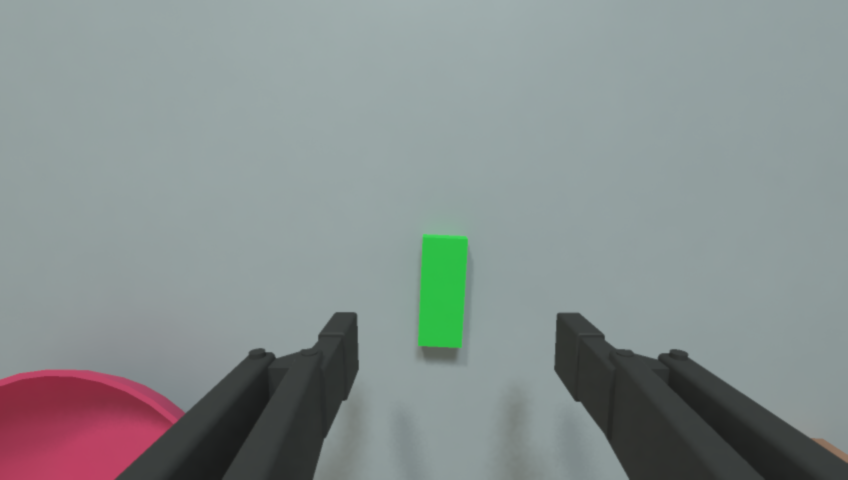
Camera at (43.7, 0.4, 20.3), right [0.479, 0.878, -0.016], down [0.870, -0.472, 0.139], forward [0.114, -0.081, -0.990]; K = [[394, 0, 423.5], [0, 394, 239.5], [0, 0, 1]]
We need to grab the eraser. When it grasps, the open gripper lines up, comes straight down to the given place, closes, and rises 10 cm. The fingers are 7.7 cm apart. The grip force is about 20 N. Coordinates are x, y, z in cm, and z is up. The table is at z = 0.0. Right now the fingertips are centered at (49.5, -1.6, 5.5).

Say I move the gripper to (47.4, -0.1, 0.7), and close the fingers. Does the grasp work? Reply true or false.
true

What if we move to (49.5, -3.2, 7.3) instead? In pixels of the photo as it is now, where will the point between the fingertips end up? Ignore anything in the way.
(419, 381)

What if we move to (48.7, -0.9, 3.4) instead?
(459, 299)

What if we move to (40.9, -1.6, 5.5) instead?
(346, 145)
